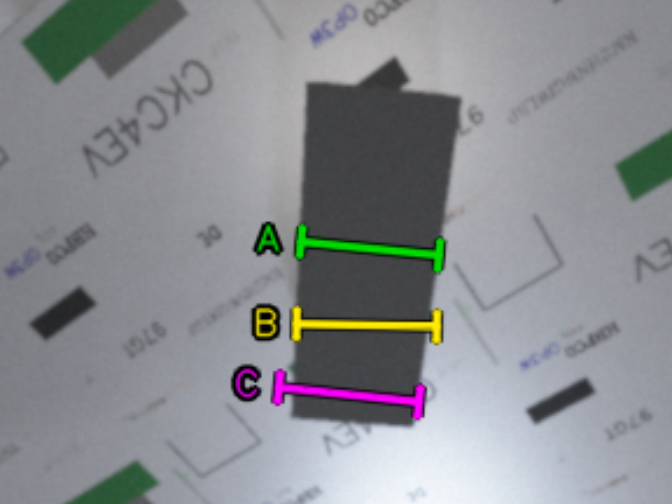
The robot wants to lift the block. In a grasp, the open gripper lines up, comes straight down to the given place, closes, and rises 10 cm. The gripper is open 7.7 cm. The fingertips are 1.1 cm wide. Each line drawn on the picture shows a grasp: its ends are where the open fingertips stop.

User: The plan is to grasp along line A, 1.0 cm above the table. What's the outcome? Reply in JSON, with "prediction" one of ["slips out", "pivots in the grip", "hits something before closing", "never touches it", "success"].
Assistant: {"prediction": "success"}
